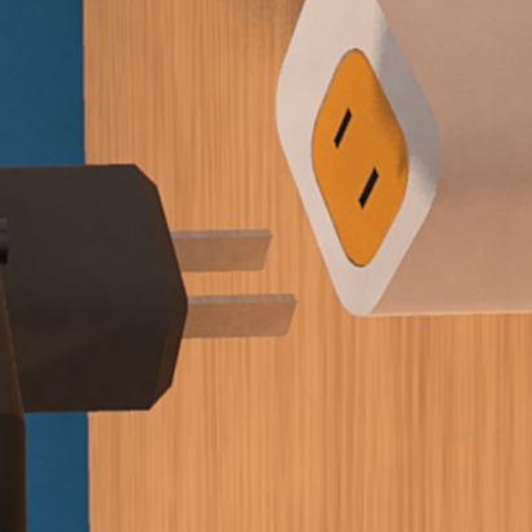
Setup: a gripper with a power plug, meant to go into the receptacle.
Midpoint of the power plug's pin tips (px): (279, 281)
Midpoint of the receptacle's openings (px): (355, 157)
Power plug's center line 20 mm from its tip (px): (128, 284)
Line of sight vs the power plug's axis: 72°
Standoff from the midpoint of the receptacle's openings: 17.4 mm
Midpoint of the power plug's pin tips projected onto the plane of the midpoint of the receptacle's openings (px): (408, 278)
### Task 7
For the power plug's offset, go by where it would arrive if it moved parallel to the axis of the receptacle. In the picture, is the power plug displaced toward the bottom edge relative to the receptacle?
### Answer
Yes
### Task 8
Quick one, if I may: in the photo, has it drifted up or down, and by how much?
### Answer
Down, 17.0 mm
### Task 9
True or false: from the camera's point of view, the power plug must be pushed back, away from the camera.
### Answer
True
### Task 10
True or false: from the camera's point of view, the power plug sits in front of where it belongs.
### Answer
True
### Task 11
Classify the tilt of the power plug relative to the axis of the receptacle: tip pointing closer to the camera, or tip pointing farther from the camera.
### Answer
Closer
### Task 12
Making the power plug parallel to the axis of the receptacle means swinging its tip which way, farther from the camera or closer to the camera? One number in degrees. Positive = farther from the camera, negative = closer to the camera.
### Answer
+3
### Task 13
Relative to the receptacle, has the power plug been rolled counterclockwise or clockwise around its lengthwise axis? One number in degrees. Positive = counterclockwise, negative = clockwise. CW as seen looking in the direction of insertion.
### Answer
+7
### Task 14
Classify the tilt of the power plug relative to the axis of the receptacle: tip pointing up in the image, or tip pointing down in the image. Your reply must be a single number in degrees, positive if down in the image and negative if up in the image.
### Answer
0
